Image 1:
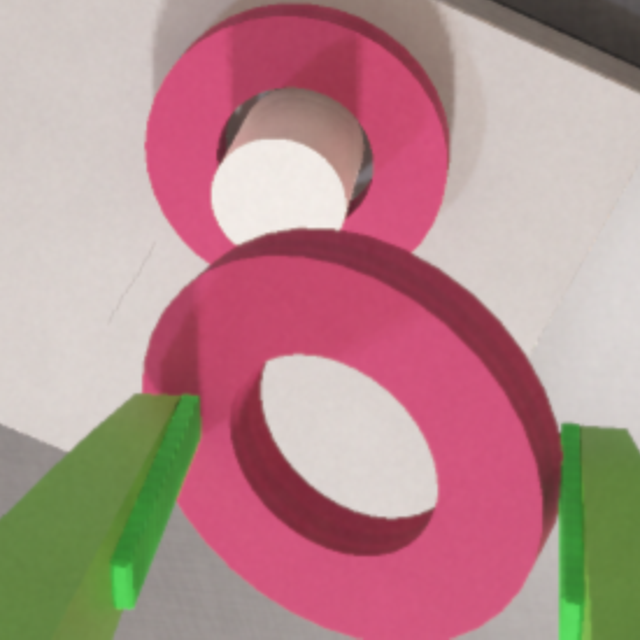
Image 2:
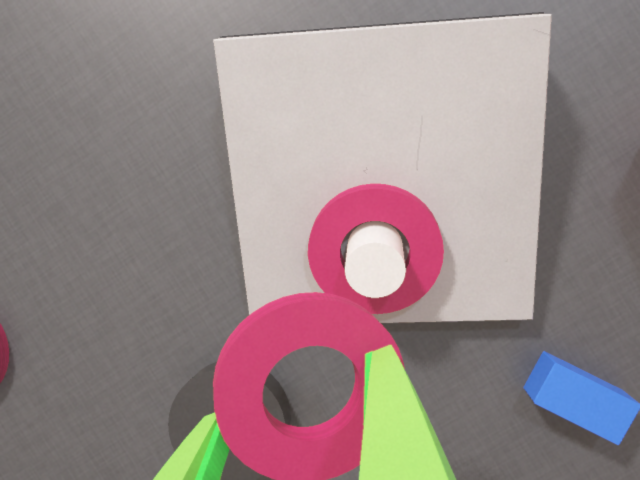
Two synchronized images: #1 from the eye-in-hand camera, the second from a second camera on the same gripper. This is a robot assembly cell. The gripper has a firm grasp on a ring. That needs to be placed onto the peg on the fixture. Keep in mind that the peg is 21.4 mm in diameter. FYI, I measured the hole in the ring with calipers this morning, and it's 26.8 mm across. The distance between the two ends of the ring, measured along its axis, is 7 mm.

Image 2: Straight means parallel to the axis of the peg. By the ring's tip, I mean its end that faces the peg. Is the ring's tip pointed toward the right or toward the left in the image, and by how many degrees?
Toward the left, 15°

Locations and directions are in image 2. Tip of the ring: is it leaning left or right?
Left.

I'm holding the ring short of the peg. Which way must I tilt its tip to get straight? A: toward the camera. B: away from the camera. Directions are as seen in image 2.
A

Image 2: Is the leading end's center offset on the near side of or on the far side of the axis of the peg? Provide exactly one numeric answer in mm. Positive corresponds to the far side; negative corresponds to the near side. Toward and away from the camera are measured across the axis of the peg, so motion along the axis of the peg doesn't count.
10.0
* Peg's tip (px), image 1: (278, 201)
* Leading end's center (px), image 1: (359, 421)
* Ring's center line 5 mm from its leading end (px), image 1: (340, 445)
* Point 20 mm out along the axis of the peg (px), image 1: (252, 261)
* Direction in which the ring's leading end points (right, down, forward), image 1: [0.41, -0.35, 0.84]
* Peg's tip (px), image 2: (375, 270)
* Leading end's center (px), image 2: (307, 382)
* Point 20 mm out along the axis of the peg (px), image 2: (375, 295)
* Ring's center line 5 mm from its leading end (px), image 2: (311, 389)
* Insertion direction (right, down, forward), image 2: [0.08, -0.36, 0.93]
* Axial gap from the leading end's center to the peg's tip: 56.5 mm
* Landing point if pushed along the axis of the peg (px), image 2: (323, 291)
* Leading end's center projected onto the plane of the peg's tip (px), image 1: (406, 211)
